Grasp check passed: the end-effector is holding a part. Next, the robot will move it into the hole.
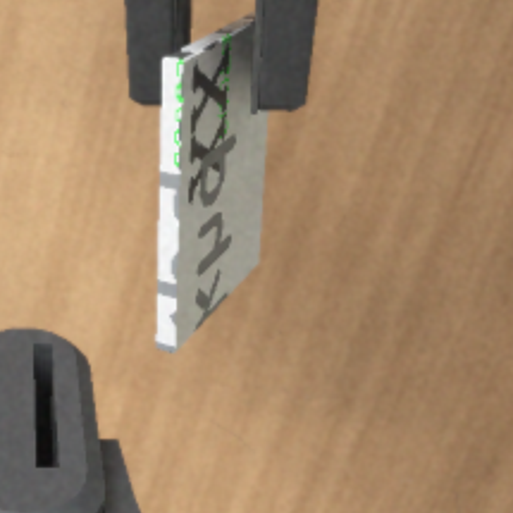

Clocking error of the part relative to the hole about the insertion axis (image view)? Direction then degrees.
CW 34 deg

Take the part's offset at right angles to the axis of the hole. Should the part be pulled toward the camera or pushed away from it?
pulled

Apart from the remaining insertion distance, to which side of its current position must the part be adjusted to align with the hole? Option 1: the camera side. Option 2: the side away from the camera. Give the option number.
1

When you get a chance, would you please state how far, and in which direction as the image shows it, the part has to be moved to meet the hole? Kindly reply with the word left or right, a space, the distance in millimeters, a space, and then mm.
left 18.8 mm

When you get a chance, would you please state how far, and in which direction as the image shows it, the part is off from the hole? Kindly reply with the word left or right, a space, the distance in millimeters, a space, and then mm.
right 18.8 mm

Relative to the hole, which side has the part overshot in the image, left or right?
Right

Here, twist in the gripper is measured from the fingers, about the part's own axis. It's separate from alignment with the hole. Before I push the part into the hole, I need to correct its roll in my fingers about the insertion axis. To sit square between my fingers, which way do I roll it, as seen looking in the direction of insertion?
Counterclockwise

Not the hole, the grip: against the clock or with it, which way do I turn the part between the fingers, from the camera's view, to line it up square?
against
